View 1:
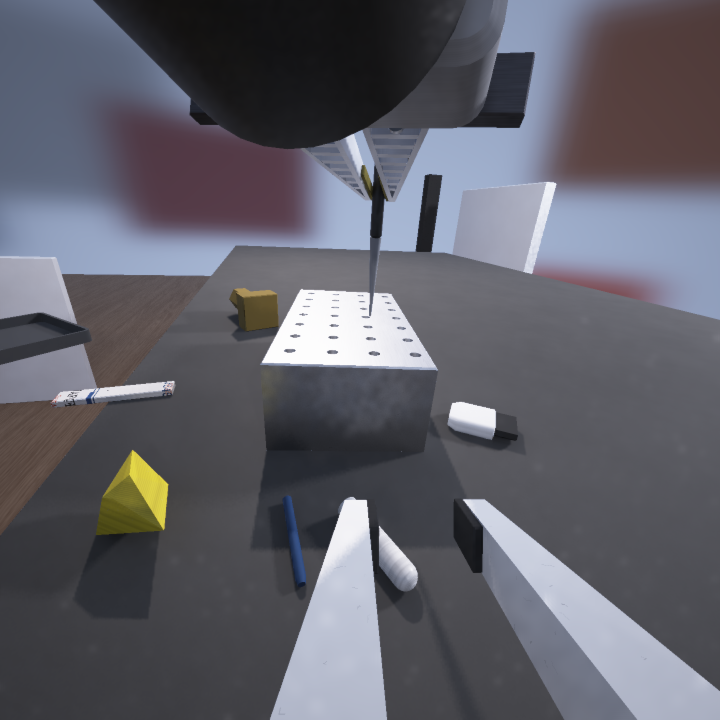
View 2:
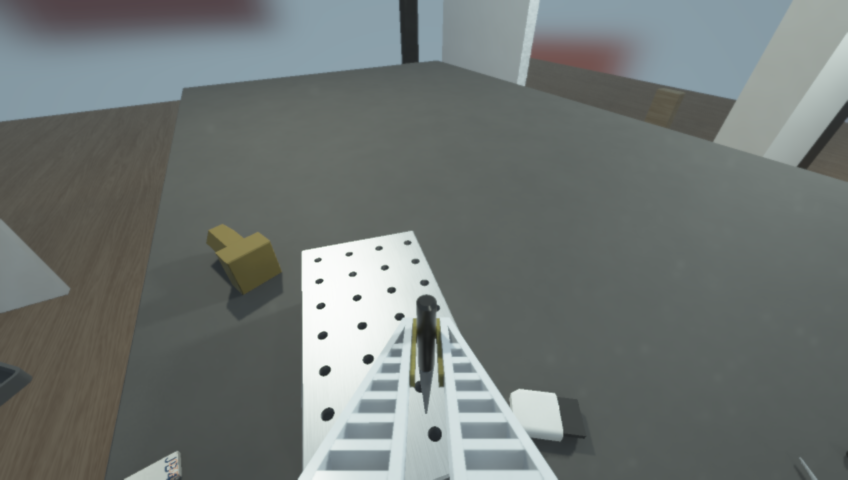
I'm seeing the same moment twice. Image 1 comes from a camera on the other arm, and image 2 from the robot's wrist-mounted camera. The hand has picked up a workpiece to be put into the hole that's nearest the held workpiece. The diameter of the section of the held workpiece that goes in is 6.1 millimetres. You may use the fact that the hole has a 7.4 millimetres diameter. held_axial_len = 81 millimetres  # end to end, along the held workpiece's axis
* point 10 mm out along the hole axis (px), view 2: (435, 425)
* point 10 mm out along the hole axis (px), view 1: (375, 338)
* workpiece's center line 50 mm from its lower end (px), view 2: (426, 356)
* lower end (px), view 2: (426, 412)
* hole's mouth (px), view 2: (434, 433)
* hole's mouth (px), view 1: (374, 353)
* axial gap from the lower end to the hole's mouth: 23 mm
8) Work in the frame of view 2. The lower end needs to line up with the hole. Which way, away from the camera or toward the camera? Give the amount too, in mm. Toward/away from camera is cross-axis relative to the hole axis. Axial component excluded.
0 mm
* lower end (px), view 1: (370, 316)
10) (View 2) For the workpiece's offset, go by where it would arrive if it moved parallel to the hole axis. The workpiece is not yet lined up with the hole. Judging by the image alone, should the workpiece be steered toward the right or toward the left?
Toward the right
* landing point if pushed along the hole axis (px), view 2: (426, 433)
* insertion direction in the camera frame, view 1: [-0.06, 0.91, 0.41]
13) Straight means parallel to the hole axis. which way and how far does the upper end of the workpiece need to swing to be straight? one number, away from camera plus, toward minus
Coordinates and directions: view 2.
+2°
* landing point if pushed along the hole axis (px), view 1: (367, 352)
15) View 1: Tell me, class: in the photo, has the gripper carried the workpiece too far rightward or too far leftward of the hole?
It has carried it too far leftward.
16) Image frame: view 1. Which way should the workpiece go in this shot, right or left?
It should go right.
